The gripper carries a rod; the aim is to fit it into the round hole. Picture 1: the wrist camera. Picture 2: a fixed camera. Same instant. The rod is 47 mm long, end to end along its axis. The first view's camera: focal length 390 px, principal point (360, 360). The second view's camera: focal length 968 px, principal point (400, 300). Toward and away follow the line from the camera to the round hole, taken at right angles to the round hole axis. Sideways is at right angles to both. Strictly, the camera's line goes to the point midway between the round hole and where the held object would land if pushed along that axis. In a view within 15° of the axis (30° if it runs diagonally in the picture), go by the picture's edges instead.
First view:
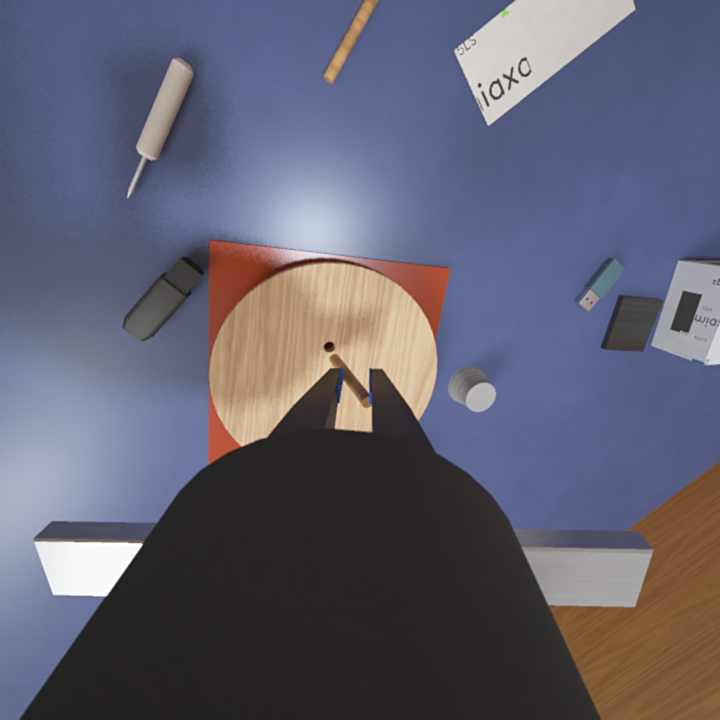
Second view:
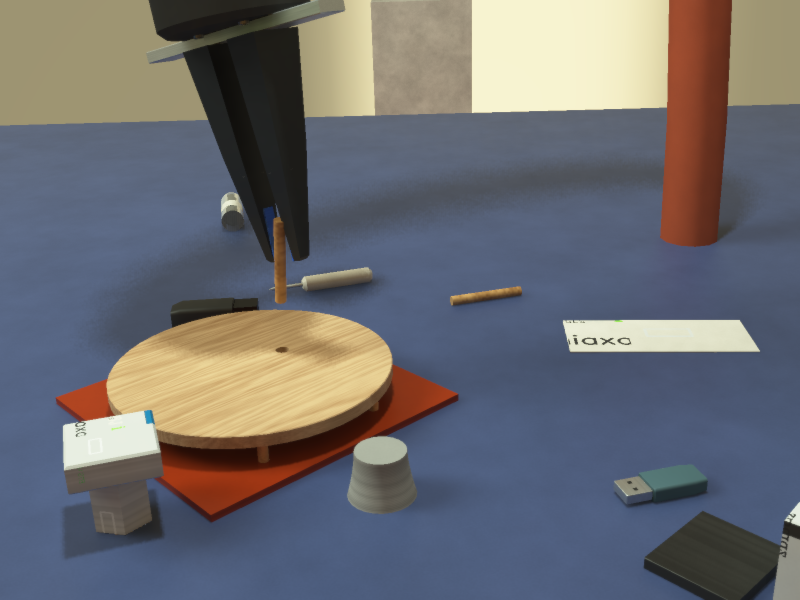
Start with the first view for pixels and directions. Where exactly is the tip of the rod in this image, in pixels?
(334, 358)

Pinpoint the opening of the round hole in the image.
(329, 347)

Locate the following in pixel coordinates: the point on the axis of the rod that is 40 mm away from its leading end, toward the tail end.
(362, 395)

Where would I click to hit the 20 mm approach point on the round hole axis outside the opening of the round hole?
(334, 359)

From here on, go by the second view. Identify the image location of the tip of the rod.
(280, 300)

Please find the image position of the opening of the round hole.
(282, 349)

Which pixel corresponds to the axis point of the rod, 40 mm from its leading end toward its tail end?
(279, 232)

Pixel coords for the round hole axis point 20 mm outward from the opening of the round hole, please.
(279, 314)

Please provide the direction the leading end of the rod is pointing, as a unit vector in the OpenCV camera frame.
[-0.05, 0.85, 0.53]

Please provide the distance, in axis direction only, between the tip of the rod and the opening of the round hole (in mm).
26.5 mm

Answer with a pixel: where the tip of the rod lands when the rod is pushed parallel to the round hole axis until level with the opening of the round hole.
(284, 347)

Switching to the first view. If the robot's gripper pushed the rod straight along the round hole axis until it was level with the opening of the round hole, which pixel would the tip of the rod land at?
(327, 342)

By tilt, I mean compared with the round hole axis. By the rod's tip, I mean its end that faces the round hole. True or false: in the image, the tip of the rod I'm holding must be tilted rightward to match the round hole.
True

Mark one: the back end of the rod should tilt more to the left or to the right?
left

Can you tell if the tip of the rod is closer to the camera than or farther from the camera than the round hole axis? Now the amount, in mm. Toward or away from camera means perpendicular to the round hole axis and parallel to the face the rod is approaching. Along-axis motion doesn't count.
Closer, 3.0 mm

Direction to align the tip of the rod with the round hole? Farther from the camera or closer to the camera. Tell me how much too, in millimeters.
Farther, 3.0 mm

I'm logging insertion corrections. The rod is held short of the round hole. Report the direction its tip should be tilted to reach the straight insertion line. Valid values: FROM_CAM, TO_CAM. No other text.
FROM_CAM

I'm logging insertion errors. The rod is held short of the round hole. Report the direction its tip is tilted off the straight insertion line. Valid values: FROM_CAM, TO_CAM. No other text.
TO_CAM
